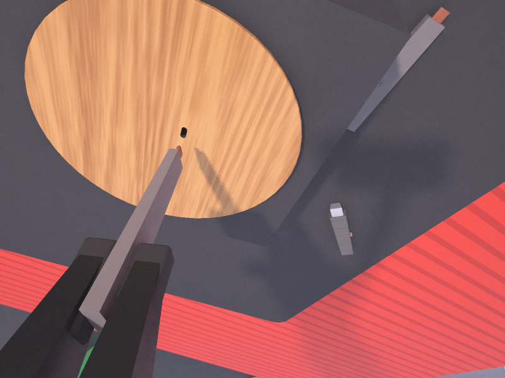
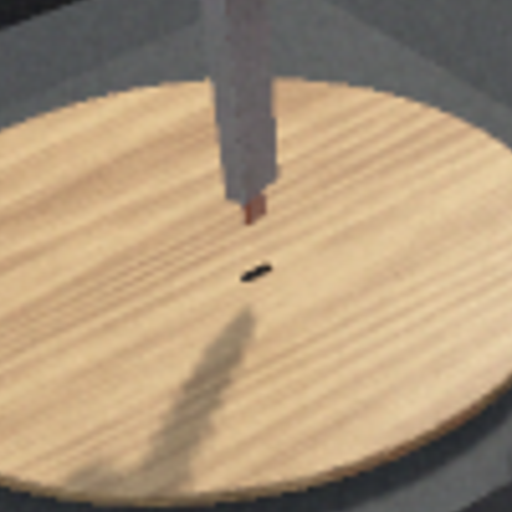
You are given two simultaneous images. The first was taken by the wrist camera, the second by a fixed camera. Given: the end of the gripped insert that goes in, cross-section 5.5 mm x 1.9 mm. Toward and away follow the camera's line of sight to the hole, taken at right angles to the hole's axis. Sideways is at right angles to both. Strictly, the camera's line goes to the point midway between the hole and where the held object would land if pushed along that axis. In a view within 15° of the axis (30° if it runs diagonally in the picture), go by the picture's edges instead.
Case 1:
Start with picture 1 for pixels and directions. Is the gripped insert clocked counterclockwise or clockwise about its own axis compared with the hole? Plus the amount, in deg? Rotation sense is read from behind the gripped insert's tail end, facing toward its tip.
Counterclockwise, 20 degrees

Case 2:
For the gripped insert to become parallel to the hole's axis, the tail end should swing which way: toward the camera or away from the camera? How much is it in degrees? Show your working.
Tip at [179, 150]
50 mm back along its center line: [135, 245]
If it were straight, that would be at [141, 251]
The difference has a component of 3.1 px toward the camera
At about 1.52 px/mm, that's 3.1 / 1.52 = 2.0 mm
Its tail end leans asin(2.0 / 50) = 2° that way, so its tip points away from the camera
=> Away, 2 degrees

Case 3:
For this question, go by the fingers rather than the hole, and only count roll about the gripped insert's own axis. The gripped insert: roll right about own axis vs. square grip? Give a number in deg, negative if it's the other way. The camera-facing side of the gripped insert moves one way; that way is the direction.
-4

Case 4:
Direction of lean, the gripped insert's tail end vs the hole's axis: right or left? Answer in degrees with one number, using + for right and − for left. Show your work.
Tip at [179, 150]
50 mm back along its center line: [135, 245]
If it were straight, that would be at [141, 251]
The difference has a component of 7.9 px left
At about 3.23 px/mm, that's 7.9 / 3.23 = 2.4 mm
Its tail end leans asin(2.4 / 50) = 3° that way, so its tip points right
=> -3

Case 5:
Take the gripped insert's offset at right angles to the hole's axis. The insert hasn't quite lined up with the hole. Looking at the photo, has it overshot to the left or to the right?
It has overshot to the right.

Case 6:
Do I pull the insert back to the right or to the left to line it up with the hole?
left
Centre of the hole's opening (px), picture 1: [183, 132]
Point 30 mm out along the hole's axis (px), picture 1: [165, 180]
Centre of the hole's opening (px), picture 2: [256, 273]
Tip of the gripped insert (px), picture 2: [254, 217]
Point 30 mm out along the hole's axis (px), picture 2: [240, 122]
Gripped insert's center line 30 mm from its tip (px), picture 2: [240, 58]
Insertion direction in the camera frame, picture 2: [0.03, 0.84, 0.54]
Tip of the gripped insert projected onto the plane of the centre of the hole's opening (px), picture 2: [260, 275]
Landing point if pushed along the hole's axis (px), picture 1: [186, 133]
